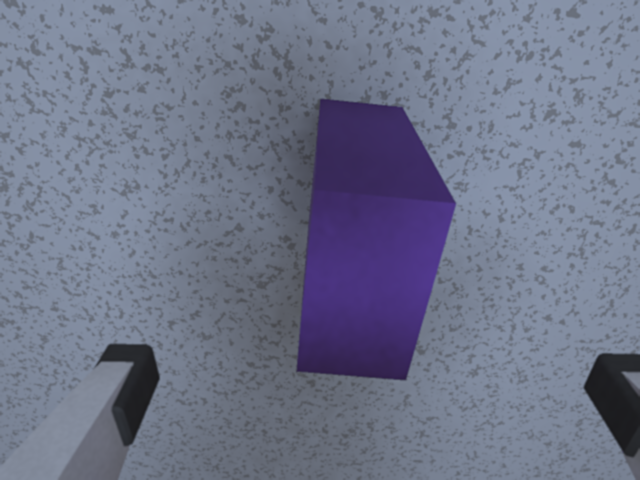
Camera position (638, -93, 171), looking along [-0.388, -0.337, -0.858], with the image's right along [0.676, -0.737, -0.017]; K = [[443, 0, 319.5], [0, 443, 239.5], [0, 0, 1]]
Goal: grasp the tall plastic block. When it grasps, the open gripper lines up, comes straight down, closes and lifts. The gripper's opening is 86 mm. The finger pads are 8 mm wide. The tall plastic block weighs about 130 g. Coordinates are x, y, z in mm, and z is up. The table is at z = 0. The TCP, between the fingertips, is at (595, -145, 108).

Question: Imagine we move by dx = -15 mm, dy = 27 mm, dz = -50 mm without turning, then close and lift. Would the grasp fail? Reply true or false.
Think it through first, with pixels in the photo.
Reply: Open fingertips: (105, 214) and (402, 219)
Their height above the table: 59 mm
Way in: a finger hits the tall plastic block at (423, 251).
Answer: true

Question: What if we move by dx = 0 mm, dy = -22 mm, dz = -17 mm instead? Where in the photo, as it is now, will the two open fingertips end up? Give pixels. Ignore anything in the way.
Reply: (254, 353) and (600, 360)

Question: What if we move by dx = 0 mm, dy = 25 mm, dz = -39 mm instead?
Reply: (124, 200) and (458, 206)
